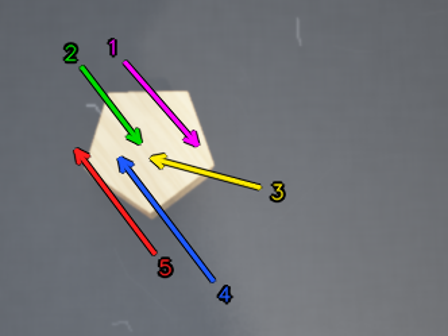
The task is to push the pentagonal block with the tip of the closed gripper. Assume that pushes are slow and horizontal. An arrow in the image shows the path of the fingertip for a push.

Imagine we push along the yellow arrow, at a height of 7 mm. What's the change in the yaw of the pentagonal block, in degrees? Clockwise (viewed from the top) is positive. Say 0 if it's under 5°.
0
